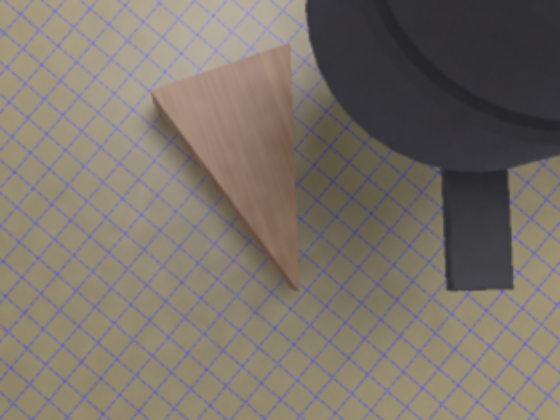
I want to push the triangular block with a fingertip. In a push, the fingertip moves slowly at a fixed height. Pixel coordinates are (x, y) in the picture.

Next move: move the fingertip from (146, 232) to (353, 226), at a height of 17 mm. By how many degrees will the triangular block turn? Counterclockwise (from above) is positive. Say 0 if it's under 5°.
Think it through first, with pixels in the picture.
In the picture, it goes mostly right.
The center of mass is at (244, 145).
The push's line passes below the center of mass.
Pushing right, below the center of mass, turns it counterclockwise.
Answer: 41
